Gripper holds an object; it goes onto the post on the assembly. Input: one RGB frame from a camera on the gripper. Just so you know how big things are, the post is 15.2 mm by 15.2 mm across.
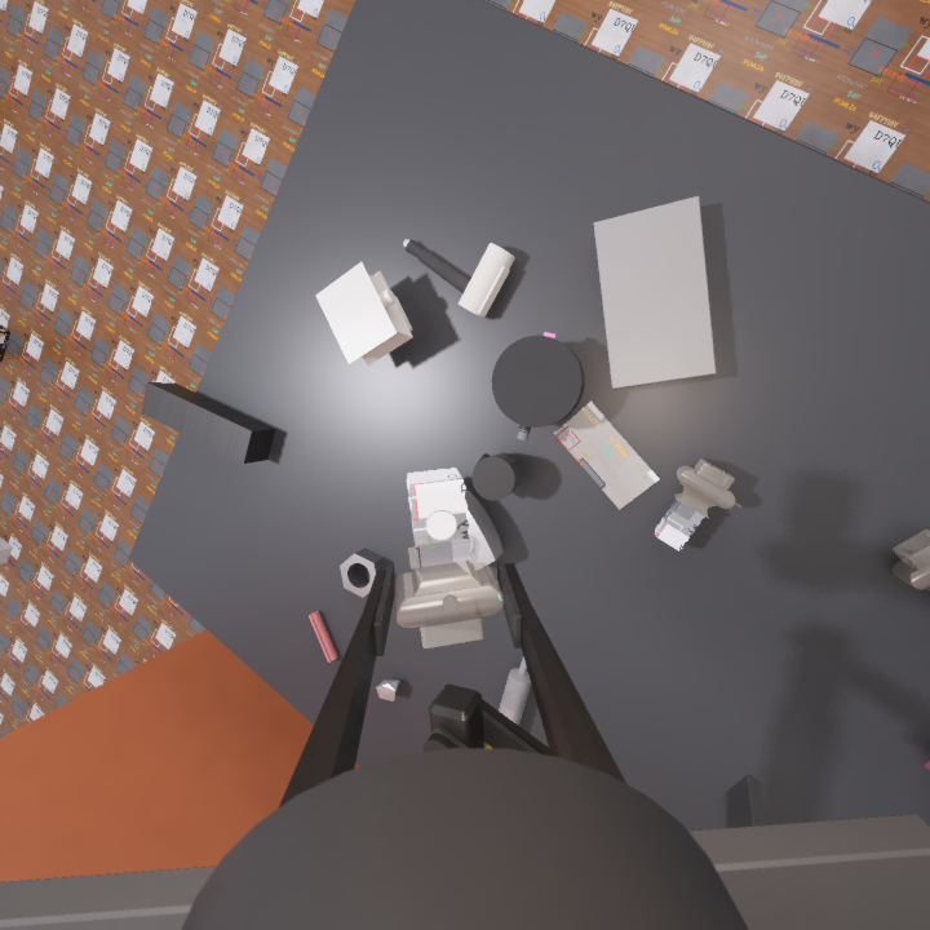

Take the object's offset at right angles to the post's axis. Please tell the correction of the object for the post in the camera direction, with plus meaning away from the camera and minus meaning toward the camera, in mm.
-10.8 mm
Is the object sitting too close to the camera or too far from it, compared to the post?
Too far
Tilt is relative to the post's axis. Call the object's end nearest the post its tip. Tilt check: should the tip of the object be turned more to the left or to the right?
left
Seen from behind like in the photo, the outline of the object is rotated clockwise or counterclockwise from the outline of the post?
counterclockwise
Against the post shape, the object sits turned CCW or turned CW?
CCW
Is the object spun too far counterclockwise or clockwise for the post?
Counterclockwise
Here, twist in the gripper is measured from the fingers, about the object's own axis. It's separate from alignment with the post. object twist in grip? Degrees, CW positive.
-6°
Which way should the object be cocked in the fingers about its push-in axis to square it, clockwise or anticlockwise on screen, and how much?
clockwise, 6°
